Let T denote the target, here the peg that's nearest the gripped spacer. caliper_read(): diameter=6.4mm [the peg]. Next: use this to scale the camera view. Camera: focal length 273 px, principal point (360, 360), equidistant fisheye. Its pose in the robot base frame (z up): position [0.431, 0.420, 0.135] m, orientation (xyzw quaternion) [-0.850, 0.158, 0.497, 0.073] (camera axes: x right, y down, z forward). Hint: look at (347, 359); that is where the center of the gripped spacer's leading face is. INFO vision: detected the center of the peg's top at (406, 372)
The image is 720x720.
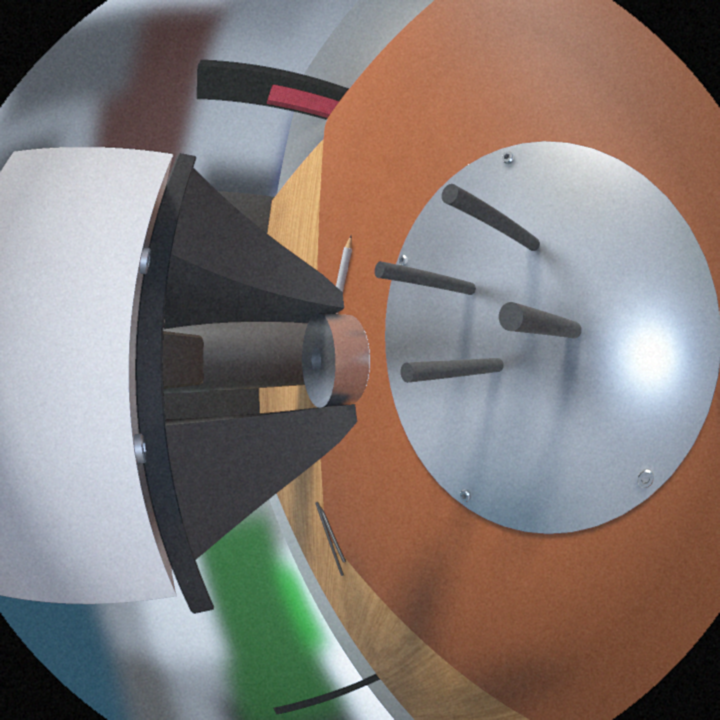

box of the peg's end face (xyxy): [400, 362, 413, 382]
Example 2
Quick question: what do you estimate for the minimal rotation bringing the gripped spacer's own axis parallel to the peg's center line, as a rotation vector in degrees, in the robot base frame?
[1, 0, 0]
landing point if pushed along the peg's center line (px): (398, 357)
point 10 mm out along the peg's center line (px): (380, 374)
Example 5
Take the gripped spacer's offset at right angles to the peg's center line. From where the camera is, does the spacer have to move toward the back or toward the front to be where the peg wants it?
front
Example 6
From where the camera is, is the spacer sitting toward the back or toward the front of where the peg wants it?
back
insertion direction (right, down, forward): [0.87, -0.03, 0.50]
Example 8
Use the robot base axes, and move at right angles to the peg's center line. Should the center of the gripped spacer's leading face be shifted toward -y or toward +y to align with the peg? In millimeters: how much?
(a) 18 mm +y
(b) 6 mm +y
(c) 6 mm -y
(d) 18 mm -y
c
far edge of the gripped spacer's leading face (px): (329, 361)
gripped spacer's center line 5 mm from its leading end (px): (331, 360)
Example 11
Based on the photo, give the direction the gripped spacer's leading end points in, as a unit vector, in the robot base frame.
[0.00, -0.01, -1.00]
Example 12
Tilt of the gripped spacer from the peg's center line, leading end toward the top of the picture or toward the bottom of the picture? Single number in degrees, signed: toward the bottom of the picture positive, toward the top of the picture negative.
1
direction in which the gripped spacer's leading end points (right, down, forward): [0.87, -0.02, 0.49]
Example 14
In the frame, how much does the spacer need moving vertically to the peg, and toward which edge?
5 mm, toward the bottom edge
